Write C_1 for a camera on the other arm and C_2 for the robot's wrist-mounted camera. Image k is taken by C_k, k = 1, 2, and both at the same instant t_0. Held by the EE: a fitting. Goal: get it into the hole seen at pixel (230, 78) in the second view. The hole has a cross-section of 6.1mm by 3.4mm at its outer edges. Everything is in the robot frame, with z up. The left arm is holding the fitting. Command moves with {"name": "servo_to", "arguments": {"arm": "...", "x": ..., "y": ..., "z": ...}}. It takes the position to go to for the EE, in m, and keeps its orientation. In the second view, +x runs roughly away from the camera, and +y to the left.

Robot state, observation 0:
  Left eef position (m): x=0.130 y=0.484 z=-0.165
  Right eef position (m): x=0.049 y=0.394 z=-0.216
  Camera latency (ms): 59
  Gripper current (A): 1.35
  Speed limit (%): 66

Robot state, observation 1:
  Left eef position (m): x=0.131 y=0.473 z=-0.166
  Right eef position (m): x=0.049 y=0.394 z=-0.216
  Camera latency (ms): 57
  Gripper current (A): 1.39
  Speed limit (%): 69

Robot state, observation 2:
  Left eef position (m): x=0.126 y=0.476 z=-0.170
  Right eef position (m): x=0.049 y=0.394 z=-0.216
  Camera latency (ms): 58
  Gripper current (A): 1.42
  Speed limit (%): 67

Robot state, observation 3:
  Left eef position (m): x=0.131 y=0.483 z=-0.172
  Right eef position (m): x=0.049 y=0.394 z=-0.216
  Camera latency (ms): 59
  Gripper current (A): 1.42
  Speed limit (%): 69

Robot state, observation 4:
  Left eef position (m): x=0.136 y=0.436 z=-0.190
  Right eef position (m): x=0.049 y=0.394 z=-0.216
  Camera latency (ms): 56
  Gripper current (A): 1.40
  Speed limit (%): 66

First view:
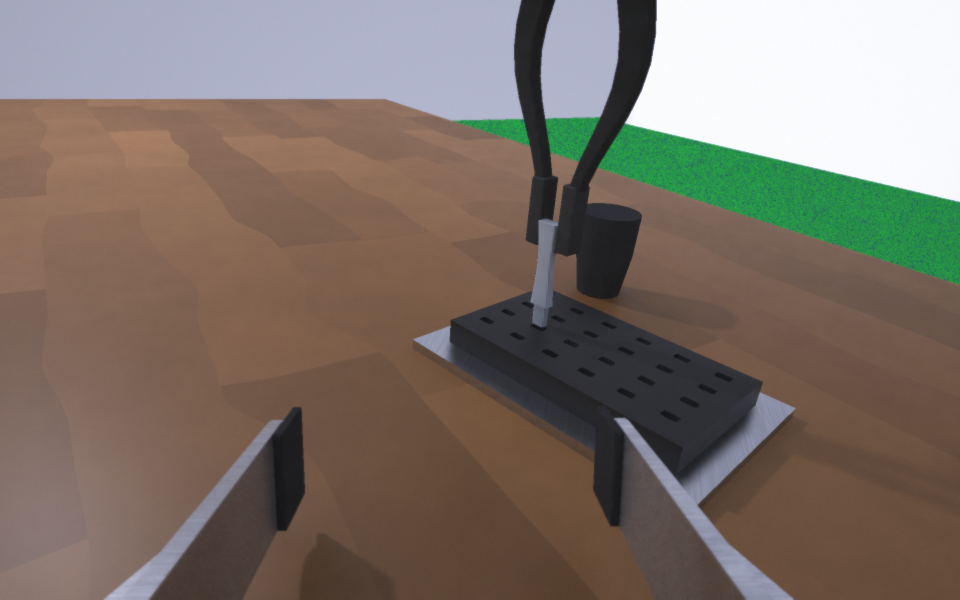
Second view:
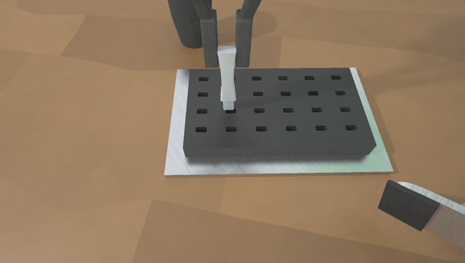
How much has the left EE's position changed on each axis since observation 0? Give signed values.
x=0.006 y=-0.048 z=-0.025

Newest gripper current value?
1.40 A

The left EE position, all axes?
x=0.136 y=0.436 z=-0.190
